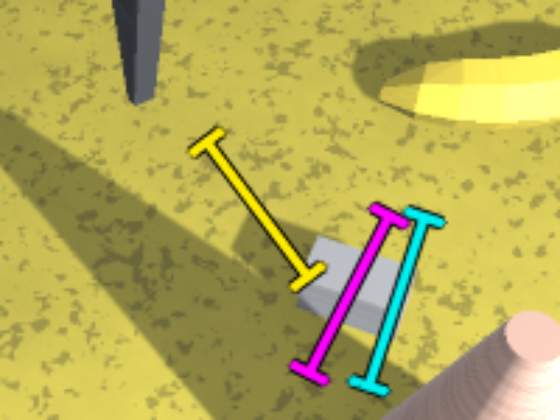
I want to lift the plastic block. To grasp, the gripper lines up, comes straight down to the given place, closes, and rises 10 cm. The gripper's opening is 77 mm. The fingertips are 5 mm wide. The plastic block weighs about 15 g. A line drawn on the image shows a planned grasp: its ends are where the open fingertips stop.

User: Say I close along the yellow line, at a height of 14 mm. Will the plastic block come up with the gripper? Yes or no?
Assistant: No
